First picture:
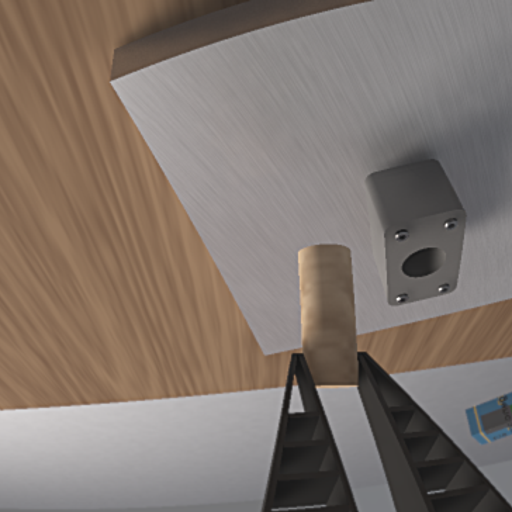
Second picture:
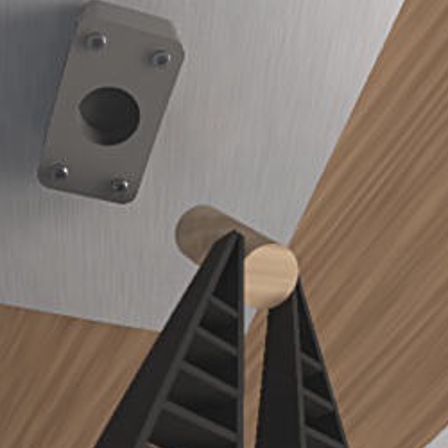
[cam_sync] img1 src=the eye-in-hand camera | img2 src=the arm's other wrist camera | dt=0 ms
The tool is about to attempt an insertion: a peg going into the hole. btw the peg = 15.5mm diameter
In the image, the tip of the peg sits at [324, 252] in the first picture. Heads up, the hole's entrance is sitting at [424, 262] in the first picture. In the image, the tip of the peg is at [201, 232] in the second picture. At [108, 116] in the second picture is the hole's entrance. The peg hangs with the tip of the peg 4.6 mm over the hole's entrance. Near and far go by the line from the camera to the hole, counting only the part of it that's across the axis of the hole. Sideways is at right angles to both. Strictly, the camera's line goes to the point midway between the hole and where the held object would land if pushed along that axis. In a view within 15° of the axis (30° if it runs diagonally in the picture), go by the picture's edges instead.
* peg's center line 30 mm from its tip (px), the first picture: [329, 356]
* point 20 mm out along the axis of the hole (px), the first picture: [442, 313]
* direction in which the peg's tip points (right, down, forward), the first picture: [0.01, -0.99, 0.17]
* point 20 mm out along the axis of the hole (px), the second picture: [108, 149]
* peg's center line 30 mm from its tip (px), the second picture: [251, 265]
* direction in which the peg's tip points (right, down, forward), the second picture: [-0.48, -0.32, 0.82]
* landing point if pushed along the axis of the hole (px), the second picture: [198, 223]
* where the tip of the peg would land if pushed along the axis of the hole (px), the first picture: [321, 240]
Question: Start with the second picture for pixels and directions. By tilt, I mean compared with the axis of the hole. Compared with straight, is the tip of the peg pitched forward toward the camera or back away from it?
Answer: The tip is pitched back away from the camera.
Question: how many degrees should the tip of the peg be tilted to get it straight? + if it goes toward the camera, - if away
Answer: +13°
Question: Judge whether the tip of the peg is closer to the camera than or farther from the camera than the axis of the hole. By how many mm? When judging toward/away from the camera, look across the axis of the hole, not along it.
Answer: farther, 36 mm
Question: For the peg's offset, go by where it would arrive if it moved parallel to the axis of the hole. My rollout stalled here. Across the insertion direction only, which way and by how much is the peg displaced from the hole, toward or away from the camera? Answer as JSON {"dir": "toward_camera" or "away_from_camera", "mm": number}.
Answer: {"dir": "away_from_camera", "mm": 36}
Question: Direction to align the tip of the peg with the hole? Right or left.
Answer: left
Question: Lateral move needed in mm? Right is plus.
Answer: -19 mm
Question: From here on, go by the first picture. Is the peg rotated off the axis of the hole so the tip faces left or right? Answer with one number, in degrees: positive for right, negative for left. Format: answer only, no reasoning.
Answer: 12
